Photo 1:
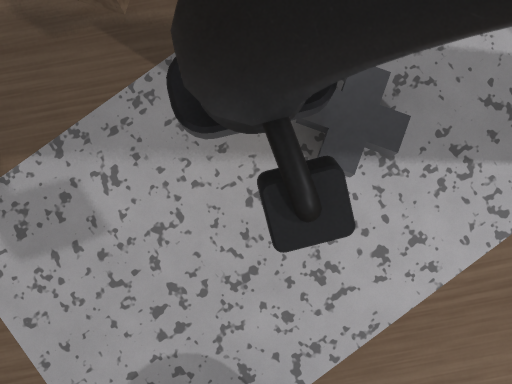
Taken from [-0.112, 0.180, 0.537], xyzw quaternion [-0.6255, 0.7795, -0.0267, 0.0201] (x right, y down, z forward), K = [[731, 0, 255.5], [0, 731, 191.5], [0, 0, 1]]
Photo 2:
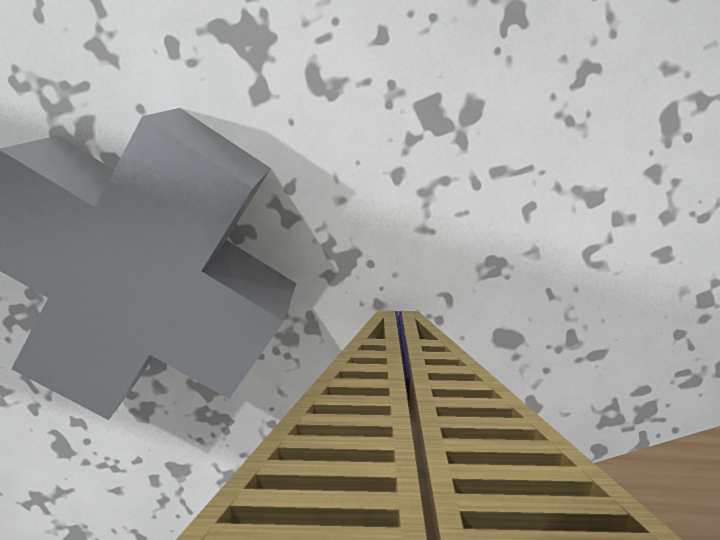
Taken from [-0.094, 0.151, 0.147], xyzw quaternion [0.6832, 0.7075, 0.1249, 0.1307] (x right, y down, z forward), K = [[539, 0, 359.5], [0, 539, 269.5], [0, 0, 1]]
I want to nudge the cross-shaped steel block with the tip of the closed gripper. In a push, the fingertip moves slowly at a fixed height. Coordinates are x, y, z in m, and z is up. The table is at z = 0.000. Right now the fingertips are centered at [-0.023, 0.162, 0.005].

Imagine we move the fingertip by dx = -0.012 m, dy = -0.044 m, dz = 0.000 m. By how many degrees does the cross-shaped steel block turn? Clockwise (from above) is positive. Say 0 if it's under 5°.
0
